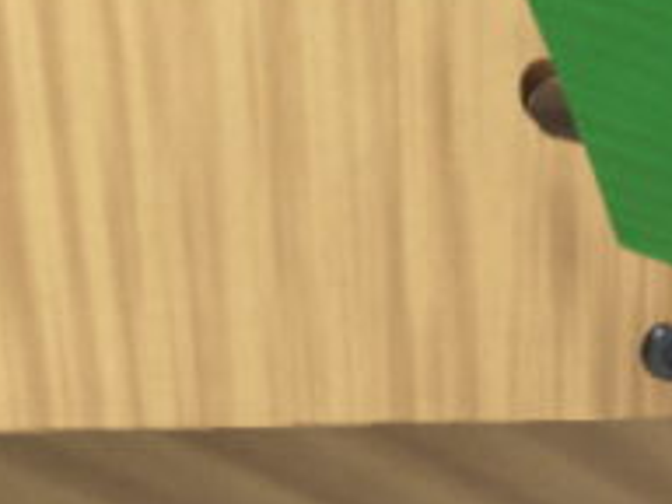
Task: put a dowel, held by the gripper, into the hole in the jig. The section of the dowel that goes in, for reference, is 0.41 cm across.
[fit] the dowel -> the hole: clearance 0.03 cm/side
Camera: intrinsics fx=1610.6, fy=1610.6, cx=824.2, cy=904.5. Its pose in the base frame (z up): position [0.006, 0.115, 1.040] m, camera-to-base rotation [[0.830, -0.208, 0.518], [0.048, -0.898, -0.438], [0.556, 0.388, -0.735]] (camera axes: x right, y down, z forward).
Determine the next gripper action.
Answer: Tilt the dowel's back end 4° up in the image and 8° closer to the camera, pivoting on its tip. Shift the dowel 0.9 mm up in the image and 2.2 mm farther from the camera. Then slide it straight in.
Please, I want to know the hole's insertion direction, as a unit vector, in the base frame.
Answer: [0.00, 0.00, -1.00]
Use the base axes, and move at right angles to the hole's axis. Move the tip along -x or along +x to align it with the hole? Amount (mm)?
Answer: +x, 2.2 mm
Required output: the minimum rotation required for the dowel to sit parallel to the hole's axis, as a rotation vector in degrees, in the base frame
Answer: [-4, -8, 0]
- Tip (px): (538, 105)
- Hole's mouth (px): (547, 92)
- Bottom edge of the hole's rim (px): (548, 126)
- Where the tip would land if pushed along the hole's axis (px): (521, 104)
